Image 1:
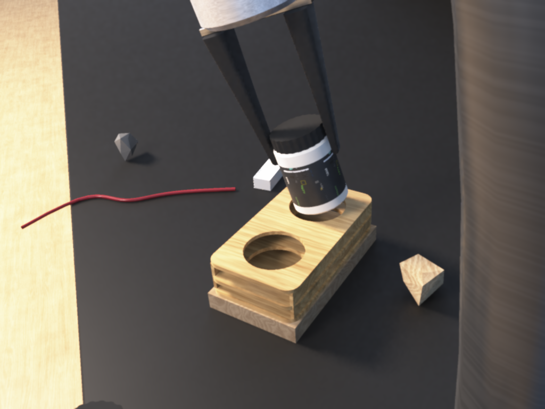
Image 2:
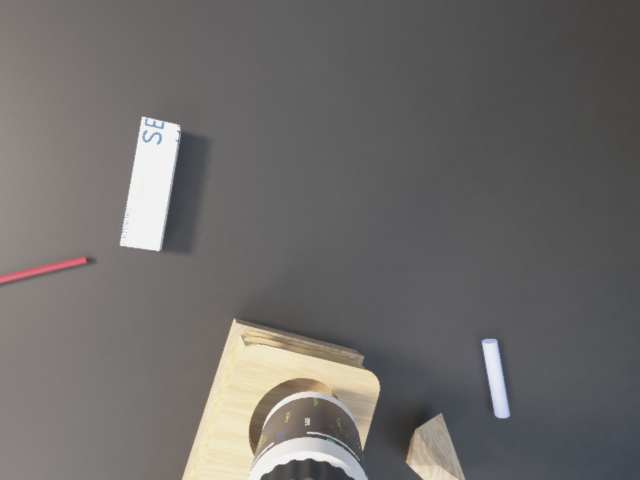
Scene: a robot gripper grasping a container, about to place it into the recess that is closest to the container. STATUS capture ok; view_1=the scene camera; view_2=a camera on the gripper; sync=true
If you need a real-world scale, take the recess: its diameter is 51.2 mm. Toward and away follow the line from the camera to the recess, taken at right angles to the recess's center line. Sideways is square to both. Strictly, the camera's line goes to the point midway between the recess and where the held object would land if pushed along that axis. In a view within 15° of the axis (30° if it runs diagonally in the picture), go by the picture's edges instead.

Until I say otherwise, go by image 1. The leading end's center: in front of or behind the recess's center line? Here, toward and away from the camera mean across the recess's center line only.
In front

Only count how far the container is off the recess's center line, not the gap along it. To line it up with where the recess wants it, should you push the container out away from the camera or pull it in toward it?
Push out

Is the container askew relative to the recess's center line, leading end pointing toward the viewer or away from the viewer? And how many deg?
Toward, 3.0 deg

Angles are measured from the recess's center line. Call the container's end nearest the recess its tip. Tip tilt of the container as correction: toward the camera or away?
As correction, the tip should be tilted 3.0° away from the camera.

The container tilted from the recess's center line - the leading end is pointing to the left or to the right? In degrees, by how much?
Right, 16.2 deg

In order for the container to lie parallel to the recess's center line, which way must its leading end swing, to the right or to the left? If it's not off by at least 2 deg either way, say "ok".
Left

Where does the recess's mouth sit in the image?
[317, 205]

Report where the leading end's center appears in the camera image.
[321, 199]

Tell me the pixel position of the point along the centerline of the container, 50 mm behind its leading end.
[304, 151]

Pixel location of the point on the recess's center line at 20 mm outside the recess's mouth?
[316, 186]

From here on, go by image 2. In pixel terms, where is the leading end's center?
[310, 438]

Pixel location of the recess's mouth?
[297, 427]

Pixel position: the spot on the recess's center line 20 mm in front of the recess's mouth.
[307, 445]

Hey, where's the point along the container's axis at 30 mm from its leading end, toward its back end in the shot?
[308, 473]

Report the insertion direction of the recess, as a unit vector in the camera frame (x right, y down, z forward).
[-0.28, 0.01, 0.96]

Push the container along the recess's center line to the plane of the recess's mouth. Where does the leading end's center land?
[306, 431]

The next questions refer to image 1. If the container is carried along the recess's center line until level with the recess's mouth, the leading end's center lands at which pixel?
[322, 207]

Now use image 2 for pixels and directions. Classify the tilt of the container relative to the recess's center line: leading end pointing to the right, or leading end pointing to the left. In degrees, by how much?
Right, 14.8 deg

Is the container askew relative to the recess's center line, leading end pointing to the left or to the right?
Right
